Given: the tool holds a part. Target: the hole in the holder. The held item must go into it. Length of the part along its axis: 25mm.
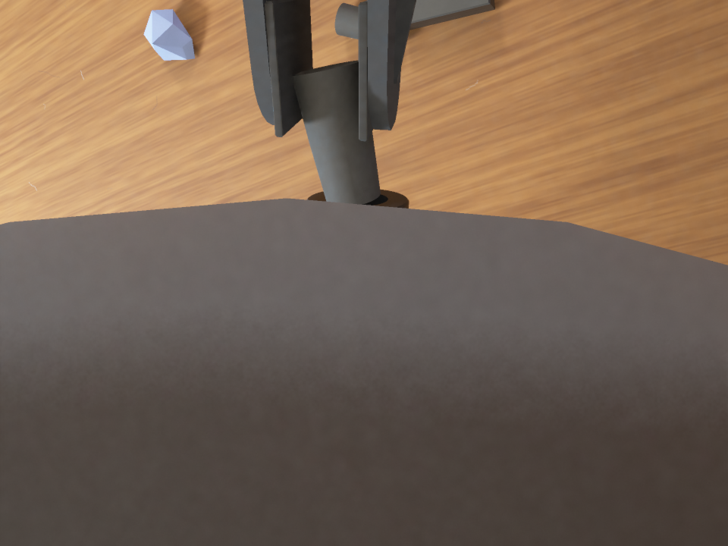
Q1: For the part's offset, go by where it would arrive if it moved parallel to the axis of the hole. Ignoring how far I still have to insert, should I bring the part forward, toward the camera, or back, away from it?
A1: I should bring it back.

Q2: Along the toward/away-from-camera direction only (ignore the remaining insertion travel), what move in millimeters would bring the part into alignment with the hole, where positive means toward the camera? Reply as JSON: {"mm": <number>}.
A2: {"mm": -5}

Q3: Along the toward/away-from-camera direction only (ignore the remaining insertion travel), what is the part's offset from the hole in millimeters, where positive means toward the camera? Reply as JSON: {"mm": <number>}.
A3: {"mm": 5}

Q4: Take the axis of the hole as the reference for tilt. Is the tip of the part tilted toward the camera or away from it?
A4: away

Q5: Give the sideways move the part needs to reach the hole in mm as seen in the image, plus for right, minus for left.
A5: +1 mm

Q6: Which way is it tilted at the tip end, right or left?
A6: right

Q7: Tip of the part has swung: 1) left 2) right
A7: 2

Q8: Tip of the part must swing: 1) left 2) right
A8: 1
